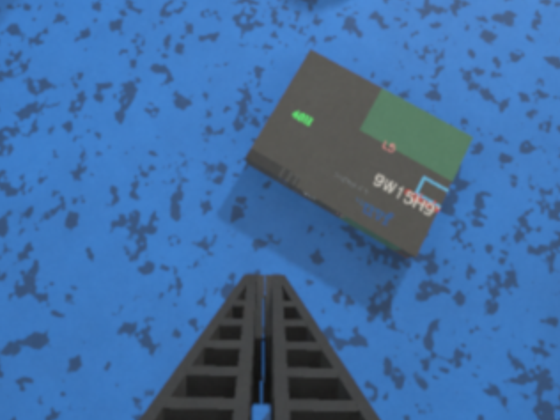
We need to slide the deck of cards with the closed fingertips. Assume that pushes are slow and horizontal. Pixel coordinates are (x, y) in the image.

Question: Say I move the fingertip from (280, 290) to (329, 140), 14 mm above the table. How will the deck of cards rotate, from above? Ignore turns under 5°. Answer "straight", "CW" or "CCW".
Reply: CW
